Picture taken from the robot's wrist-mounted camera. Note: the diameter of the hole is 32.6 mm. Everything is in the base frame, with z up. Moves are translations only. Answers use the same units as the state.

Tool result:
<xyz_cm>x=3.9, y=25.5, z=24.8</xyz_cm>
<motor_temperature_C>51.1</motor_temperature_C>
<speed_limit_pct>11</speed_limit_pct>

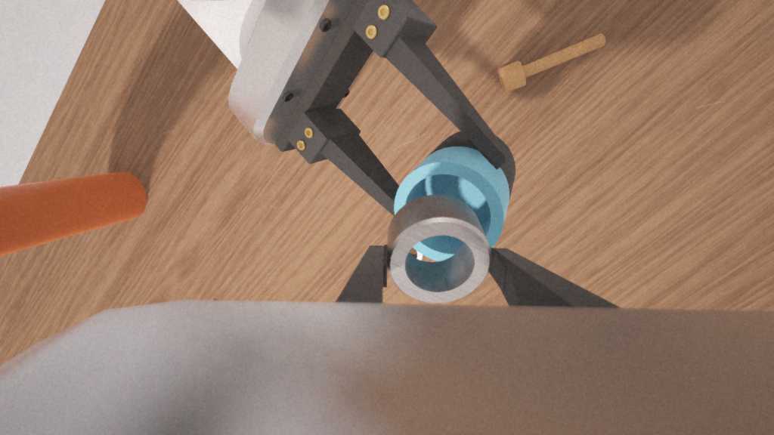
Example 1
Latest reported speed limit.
11%
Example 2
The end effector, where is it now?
x=3.9, y=25.5, z=24.8
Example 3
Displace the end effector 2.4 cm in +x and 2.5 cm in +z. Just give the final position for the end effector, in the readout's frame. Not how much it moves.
x=6.3, y=25.5, z=27.3
